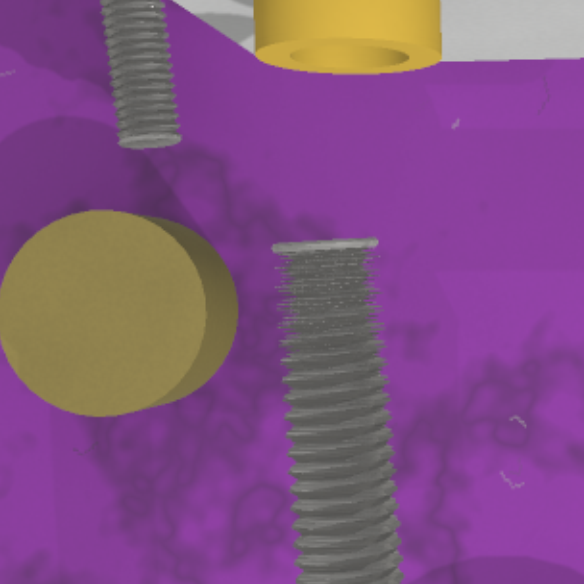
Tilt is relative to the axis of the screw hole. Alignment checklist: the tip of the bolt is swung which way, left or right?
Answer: left
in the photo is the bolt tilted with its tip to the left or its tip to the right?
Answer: left
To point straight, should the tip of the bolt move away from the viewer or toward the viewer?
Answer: away
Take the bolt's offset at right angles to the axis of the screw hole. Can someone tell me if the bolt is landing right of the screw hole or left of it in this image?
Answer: It's landing left of it.
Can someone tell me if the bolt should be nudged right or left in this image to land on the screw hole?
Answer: It should be nudged right.
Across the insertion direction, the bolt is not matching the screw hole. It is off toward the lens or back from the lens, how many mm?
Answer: Toward the lens, 3.2 mm.
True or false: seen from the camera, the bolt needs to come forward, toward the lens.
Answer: False
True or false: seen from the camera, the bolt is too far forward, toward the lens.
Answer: True
